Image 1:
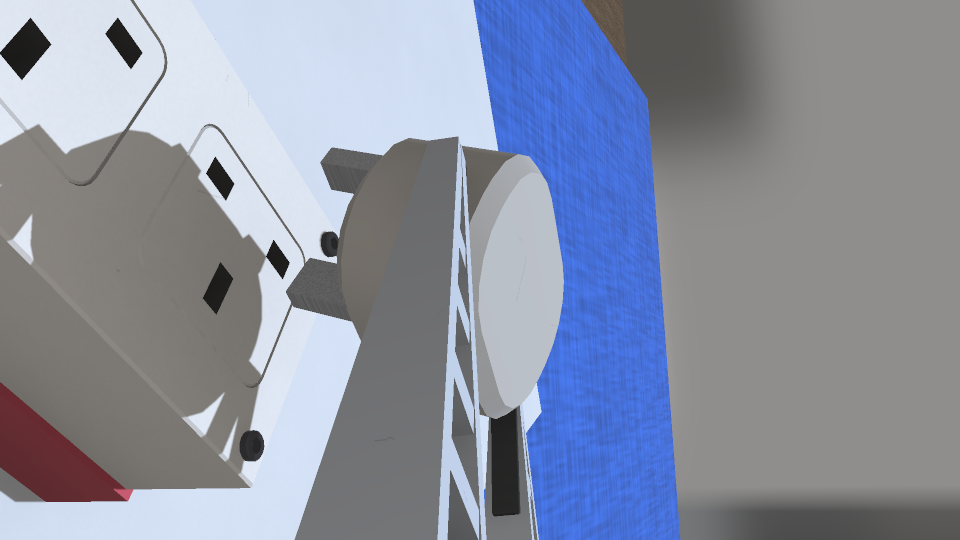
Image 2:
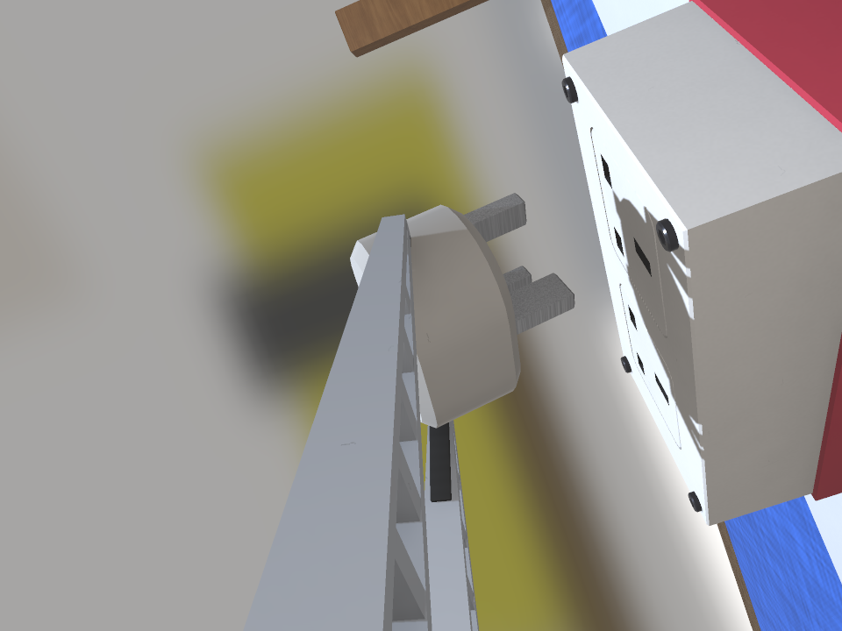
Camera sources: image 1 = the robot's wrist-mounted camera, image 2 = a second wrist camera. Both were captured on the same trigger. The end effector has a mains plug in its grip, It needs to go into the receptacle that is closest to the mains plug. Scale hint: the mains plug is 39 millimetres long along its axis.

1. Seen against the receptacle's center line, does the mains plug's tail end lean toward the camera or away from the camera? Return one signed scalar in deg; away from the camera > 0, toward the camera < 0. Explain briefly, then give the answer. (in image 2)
If it were straight, the mains plug would be seen about 86° from end-on
It's seen about 70° from end-on
Its tail end leans 86 - 70 = 16° toward the camera, so its leading end points away from the camera
=> -16
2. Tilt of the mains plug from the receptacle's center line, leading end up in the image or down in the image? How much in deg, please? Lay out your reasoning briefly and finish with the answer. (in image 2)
Leading end at [547, 269]
30 mm back along its center line: [425, 324]
If it were straight, that would be at [421, 316]
The difference has a component of 8.7 px down in the image
At about 4.54 px/mm, that's 8.7 / 4.54 = 1.9 mm
Its tail end leans asin(1.9 / 30) = 4° that way, so its leading end points up in the image
=> Up, 4°
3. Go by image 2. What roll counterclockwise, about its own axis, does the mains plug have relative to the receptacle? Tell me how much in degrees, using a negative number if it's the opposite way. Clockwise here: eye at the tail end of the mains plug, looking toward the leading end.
-1
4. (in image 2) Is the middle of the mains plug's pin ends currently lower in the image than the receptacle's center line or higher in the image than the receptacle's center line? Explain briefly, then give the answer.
Leading end at [547, 269], receptacle at [628, 234]
Gap along the axis ≈ 19.1 mm
Pushed straight in, it lands at [630, 237]
Its miss has a component of 3.4 px down in the image
Scale that way ≈ 4.59 px/mm
Offset = 3.4 / 4.59 = 0.7 mm
=> Lower
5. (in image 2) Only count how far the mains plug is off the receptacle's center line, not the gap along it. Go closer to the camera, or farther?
Farther.
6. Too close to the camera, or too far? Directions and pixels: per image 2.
Too close.
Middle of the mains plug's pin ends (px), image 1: [321, 250]
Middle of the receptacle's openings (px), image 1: [233, 257]
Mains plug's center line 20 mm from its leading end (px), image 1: [420, 272]
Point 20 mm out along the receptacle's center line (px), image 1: [327, 245]
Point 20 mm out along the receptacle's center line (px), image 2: [541, 267]
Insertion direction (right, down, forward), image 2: [0.93, -0.35, -0.12]
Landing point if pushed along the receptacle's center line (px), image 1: [231, 261]
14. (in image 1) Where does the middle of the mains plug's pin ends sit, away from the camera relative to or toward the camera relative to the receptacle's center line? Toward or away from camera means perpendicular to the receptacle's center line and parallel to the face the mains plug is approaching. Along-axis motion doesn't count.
Toward
